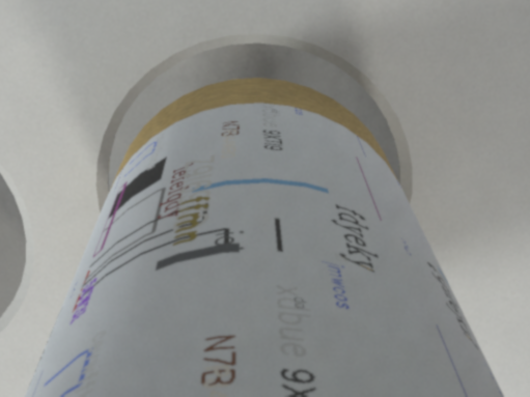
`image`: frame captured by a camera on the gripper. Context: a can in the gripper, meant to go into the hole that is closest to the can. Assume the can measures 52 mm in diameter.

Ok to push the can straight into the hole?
Yes. It's lined up and straight, so guide it straight in.

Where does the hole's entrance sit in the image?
[253, 189]

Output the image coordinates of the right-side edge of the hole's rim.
[401, 185]

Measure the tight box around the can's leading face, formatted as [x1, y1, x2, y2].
[125, 86, 383, 320]

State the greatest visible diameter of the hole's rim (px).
294 px

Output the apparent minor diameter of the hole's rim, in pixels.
270 px

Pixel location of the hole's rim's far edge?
[256, 316]

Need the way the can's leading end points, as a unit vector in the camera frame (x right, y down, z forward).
[0.03, -0.35, 0.94]

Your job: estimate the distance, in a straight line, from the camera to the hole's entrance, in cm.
14.8 cm

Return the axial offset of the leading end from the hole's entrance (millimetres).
6.2 mm
